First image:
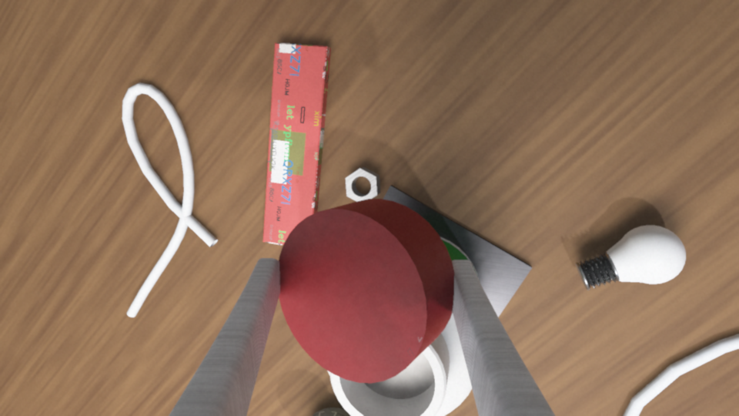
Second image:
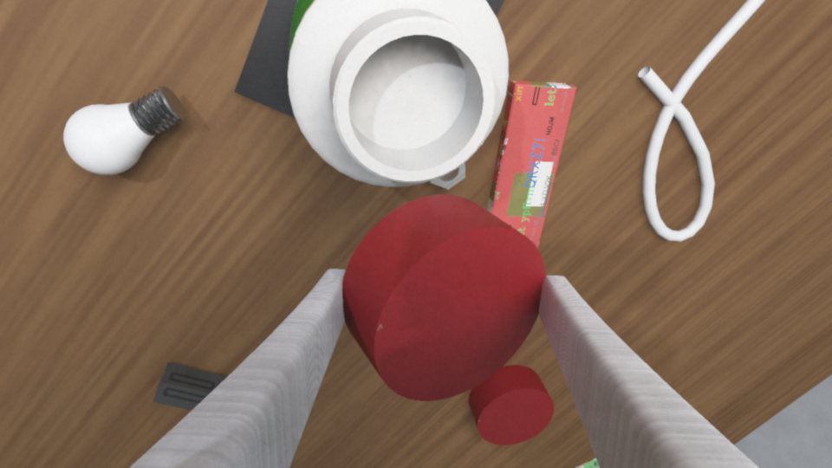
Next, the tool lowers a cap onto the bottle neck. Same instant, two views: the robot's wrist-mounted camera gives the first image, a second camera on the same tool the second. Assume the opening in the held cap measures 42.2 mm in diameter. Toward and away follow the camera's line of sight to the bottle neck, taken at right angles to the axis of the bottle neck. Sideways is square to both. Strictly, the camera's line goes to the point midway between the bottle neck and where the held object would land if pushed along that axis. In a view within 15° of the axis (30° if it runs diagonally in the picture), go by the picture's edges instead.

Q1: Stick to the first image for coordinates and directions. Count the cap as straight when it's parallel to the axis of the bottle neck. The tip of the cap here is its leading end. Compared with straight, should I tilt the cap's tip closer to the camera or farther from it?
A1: Farther from the camera.
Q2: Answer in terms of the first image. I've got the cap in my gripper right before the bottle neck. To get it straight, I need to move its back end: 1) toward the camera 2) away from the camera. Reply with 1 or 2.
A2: 1
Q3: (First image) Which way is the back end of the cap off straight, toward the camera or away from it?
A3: Away from the camera, by 7.8°.
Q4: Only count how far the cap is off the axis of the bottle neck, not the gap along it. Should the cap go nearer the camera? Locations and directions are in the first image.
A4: No
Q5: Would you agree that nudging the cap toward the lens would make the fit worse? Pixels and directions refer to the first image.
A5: Yes
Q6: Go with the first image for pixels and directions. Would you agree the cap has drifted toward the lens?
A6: Yes
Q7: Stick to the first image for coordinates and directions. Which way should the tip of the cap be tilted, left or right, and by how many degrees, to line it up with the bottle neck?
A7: Left, 16.0 degrees
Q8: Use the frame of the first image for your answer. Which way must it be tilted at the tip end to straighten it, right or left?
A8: left
